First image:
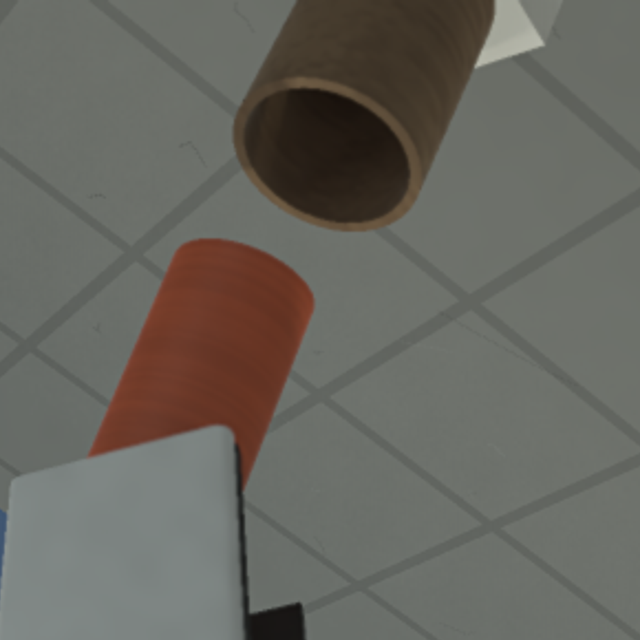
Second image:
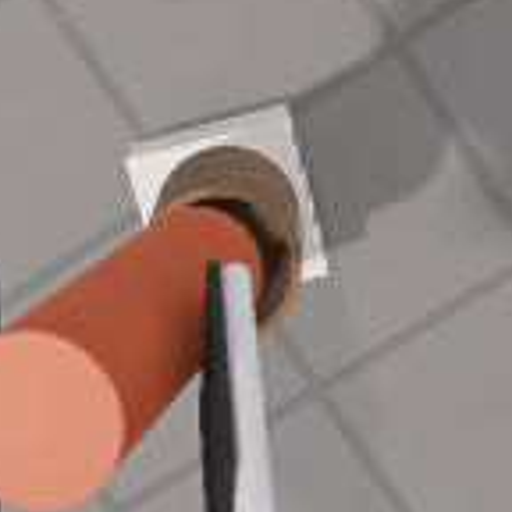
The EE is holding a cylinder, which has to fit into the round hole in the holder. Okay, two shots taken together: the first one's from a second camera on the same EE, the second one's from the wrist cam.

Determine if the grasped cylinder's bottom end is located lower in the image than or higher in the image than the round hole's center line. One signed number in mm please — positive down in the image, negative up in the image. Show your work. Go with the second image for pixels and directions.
Tip at (197, 271), round hole at (219, 267)
Gap along the axis ≈ 17.3 mm
Pushed straight in, it lands at (204, 236)
Its miss has a component of 30.2 px up in the image
Scale that way ≈ 7.33 px/mm
Offset = 30.2 / 7.33 = 4.1 mm
Final answer: -4.1
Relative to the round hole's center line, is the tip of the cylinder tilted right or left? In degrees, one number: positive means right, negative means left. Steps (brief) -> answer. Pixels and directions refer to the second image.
Tip at (197, 271)
50 mm back along its center line: (80, 378)
If it were straight, that would be at (170, 410)
The difference has a component of 91.6 px left
At about 10.68 px/mm, that's 91.6 / 10.68 = 8.6 mm
Its back end leans asin(8.6 / 50) = 10° that way, so its tip points right
Final answer: 10
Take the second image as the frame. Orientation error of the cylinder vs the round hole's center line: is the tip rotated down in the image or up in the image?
down
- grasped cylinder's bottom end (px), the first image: (243, 283)
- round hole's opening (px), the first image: (325, 158)
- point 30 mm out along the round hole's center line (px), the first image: (228, 358)
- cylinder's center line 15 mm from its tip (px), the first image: (194, 403)
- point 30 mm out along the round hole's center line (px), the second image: (210, 334)
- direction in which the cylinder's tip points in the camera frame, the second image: [0.25, -0.23, 0.94]
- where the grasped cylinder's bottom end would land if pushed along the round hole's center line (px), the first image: (298, 173)
